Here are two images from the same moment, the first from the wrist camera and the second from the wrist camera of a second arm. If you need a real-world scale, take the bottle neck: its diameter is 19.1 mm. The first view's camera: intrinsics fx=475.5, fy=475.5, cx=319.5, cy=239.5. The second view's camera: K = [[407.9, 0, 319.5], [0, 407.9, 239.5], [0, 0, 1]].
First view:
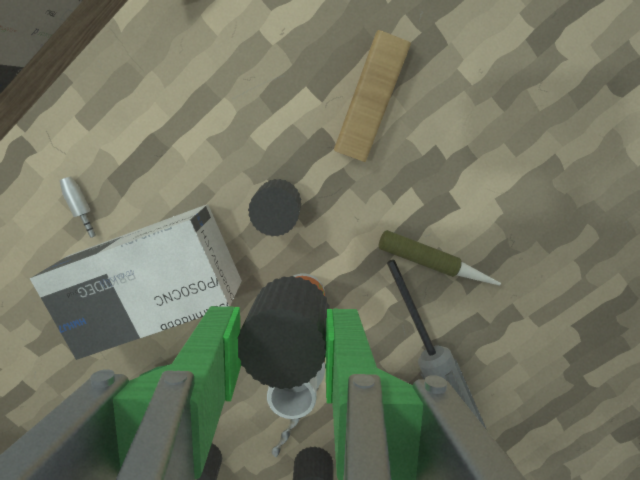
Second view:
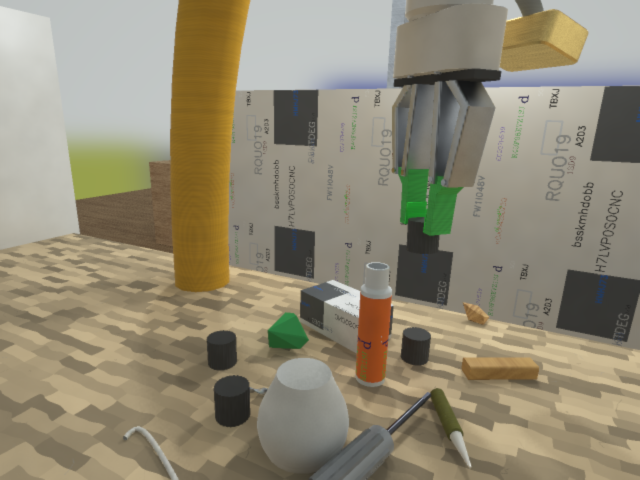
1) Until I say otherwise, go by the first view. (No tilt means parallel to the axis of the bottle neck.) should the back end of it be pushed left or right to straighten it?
right

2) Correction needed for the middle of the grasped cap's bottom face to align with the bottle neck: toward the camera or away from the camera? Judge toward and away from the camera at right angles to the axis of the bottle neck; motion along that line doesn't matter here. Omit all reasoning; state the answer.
Away

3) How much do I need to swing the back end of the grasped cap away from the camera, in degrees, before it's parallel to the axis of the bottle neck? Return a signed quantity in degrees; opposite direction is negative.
0
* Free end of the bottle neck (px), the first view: (291, 398)
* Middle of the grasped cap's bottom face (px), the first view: (291, 311)
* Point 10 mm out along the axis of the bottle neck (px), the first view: (289, 414)
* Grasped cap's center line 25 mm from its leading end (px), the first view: (281, 348)
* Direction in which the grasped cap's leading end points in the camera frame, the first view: [0.07, -0.28, 0.96]
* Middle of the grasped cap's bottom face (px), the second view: (422, 250)
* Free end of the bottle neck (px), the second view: (377, 266)
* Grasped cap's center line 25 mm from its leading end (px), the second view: (424, 220)
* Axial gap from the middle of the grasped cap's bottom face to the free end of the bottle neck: 10.0 mm
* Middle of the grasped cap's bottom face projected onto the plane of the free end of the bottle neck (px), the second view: (421, 261)
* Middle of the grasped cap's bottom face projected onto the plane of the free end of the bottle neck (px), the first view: (293, 300)
